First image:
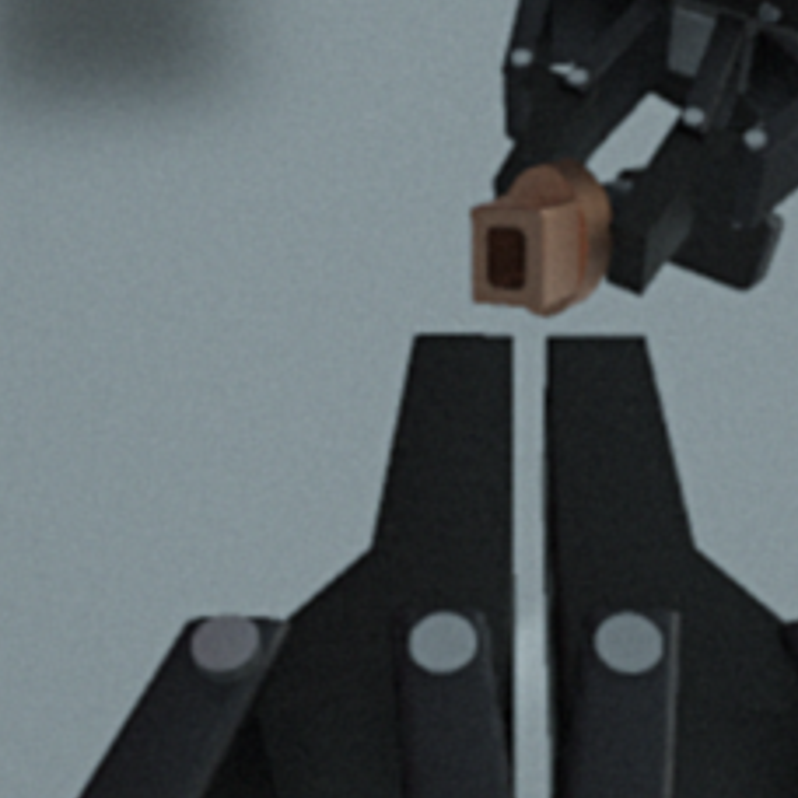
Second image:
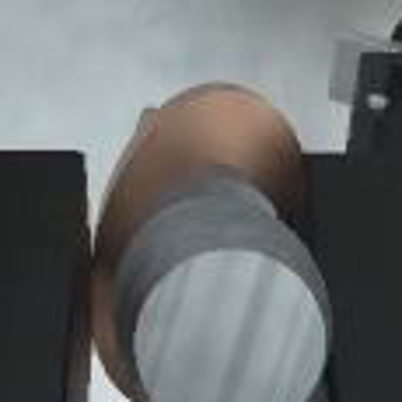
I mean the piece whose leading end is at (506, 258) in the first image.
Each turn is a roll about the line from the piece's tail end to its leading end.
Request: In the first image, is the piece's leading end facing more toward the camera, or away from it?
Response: toward
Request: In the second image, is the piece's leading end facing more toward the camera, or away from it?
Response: away
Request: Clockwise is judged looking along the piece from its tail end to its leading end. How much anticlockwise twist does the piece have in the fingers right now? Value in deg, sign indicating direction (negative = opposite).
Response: -17
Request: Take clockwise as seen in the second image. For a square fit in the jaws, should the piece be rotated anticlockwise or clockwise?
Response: anticlockwise
